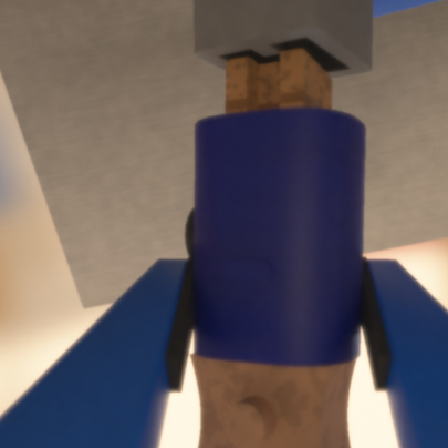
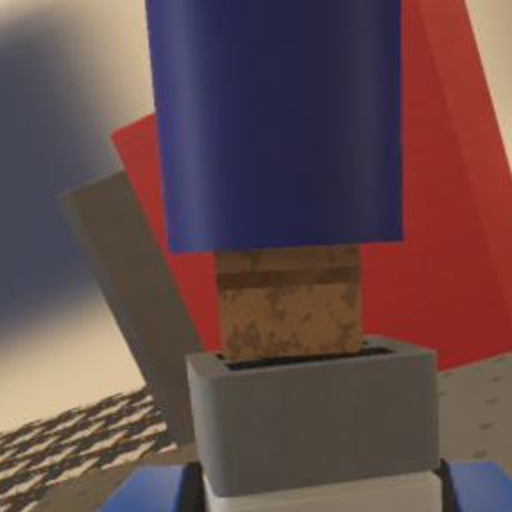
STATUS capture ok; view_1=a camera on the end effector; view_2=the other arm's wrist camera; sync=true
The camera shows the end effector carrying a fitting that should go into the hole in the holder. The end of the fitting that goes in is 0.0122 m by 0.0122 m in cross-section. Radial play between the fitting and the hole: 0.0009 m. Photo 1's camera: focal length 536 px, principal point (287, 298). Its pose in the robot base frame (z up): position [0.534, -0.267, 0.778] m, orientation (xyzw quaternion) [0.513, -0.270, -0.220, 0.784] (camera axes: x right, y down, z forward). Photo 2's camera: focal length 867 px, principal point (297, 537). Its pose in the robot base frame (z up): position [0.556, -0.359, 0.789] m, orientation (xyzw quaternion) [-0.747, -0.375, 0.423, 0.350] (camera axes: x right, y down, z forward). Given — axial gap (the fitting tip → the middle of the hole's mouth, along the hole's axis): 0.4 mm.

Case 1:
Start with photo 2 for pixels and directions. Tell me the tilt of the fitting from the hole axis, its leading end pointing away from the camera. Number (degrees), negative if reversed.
0
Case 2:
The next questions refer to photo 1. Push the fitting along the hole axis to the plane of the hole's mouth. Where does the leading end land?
(281, 65)
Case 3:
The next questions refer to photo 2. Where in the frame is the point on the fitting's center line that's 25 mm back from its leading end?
(272, 46)
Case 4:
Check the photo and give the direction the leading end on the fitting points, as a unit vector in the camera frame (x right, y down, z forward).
[0.05, 0.95, 0.32]
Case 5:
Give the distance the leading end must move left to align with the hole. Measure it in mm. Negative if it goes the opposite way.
-1.0
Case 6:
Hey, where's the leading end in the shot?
(288, 348)
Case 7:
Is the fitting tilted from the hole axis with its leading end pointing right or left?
left
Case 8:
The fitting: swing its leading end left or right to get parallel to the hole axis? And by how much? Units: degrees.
right, 2°
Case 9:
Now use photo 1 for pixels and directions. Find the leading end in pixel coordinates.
(281, 68)
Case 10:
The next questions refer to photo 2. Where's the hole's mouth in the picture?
(300, 353)
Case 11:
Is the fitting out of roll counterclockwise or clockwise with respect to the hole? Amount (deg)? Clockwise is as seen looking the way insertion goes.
clockwise, 7°
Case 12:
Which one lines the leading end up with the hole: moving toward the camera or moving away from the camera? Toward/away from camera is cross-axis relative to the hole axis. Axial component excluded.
toward
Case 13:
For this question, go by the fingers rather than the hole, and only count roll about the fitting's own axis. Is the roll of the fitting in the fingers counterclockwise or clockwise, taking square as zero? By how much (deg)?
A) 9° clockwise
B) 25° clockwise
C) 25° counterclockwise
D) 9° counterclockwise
C
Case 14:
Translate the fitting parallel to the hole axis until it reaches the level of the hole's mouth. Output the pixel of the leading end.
(289, 352)
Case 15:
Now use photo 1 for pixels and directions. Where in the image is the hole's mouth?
(286, 62)
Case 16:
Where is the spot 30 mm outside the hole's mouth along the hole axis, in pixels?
(285, 265)
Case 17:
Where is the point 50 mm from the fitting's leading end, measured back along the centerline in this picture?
(276, 395)
